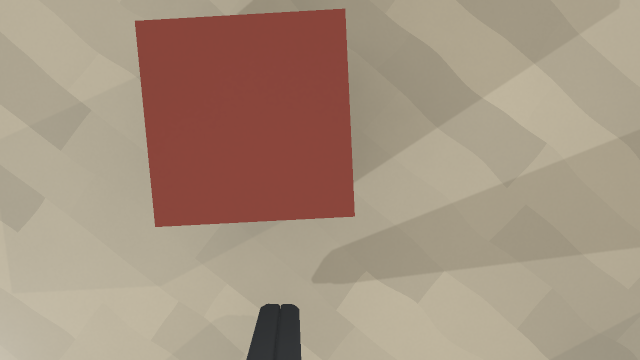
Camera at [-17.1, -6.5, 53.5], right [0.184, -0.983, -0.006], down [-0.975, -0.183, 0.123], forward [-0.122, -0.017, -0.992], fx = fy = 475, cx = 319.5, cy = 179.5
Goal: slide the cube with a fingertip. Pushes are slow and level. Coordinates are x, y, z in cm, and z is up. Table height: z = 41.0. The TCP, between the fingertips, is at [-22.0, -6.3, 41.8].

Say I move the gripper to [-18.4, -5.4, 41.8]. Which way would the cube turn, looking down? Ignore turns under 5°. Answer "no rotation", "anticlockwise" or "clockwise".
no rotation

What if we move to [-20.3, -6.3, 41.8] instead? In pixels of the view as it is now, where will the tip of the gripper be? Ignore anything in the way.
[292, 243]

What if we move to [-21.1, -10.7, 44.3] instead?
[488, 352]
